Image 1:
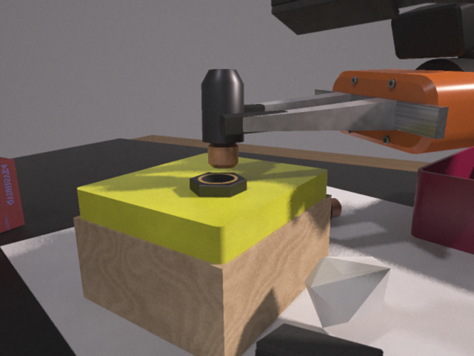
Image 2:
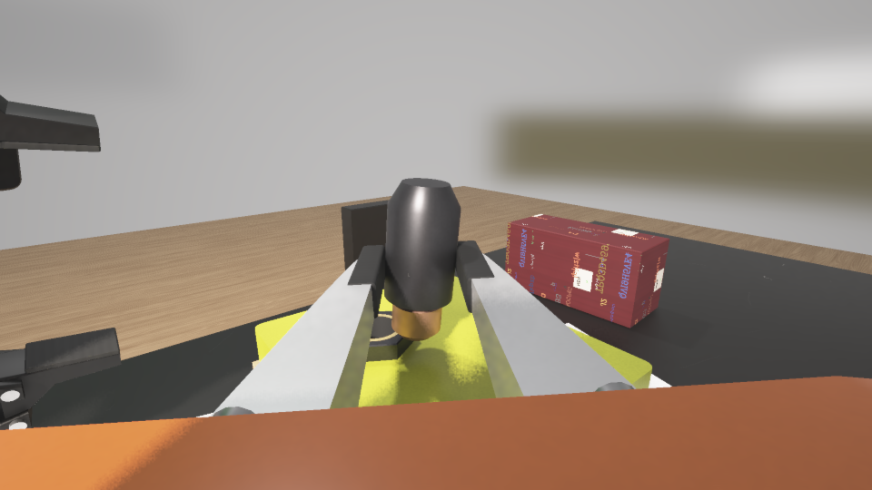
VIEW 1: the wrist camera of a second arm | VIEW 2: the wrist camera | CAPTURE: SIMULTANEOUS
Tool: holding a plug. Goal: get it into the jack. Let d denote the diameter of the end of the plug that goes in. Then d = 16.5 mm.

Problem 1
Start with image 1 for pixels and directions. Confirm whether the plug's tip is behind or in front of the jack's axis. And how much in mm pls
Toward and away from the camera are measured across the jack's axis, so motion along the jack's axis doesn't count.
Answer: 16 mm behind
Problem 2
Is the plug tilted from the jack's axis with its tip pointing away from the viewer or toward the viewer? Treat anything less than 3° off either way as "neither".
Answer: toward
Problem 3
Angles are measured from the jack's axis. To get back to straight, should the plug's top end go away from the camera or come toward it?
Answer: Toward
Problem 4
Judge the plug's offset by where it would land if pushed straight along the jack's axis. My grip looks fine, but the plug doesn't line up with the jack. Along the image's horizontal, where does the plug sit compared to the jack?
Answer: To the right of it.
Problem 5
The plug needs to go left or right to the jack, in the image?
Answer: Left
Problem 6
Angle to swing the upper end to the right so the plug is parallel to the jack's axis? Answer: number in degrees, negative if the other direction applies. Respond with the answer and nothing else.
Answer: -0.8
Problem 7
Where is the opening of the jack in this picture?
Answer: [217, 178]
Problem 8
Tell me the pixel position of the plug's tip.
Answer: [223, 167]
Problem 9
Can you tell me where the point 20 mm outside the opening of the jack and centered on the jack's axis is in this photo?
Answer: [216, 139]
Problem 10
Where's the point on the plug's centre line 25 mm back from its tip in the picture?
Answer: [222, 120]
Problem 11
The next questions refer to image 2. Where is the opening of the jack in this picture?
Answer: [374, 326]
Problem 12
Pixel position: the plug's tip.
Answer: [415, 331]
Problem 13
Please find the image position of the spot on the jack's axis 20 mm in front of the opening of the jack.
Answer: [372, 274]
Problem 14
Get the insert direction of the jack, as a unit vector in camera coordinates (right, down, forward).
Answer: [0.00, 0.96, 0.29]
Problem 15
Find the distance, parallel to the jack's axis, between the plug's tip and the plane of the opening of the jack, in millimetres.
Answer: 2 mm
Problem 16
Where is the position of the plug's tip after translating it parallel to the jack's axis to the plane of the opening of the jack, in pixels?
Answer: [415, 336]
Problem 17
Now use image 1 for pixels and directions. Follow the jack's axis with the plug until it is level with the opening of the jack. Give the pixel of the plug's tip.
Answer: [223, 170]
